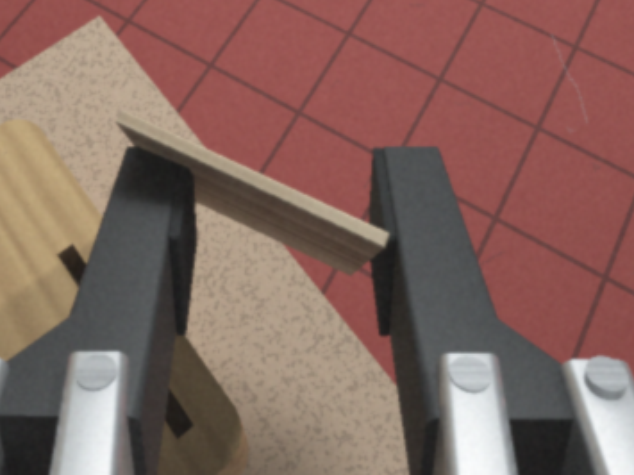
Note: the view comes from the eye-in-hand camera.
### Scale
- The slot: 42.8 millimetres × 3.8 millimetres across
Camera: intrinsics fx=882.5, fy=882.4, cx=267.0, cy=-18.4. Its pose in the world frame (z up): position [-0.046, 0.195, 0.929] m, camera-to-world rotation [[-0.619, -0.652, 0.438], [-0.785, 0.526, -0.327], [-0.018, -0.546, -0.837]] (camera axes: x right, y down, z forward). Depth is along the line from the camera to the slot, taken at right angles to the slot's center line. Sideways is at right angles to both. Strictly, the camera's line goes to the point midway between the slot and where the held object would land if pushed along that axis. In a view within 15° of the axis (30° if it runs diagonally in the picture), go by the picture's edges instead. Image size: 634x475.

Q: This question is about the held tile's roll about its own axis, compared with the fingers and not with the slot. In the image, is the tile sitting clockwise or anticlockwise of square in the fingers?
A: clockwise
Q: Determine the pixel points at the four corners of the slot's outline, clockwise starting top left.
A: (56,254), (72,243), (194,425), (177,439)
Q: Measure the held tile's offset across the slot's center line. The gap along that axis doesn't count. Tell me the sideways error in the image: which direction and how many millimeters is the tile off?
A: Right, 32.3 mm
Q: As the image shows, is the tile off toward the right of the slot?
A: Yes
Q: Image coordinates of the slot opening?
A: (122,335)
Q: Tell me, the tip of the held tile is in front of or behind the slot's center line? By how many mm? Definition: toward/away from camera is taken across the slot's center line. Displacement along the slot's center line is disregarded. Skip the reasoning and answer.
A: behind, 9.4 mm
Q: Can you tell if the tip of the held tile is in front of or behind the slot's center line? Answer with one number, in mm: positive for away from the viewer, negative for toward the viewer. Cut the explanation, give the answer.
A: +9.4
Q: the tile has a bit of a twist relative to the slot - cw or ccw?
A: ccw
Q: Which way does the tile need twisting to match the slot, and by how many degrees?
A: Clockwise, 27°
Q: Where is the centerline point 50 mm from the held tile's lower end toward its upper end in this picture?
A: (251,190)
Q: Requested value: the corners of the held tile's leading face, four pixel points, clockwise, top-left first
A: (172,180), (354,266), (350,276), (168,189)
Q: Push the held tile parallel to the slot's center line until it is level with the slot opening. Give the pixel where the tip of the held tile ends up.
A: (260,230)
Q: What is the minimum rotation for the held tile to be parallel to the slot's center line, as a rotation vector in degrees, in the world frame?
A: [7, 9, 0]
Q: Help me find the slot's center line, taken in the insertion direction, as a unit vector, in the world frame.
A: [0.00, 0.00, -1.00]
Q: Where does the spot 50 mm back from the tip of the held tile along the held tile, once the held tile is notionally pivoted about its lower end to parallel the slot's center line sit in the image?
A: (251,127)
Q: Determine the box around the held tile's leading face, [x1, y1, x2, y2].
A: [168, 180, 354, 276]
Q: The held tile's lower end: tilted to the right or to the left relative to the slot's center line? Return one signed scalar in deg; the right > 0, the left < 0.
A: +4
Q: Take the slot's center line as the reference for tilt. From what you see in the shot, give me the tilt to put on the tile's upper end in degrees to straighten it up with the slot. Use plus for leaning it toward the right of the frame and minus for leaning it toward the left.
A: 4°
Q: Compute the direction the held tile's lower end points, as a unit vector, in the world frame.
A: [0.16, -0.12, -0.98]
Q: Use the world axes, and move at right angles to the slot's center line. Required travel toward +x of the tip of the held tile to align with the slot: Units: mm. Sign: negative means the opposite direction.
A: +0.4
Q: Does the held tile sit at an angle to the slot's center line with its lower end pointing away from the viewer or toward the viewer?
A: away
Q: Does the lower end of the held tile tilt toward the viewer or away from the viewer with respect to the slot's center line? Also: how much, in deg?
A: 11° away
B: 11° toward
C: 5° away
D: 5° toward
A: A
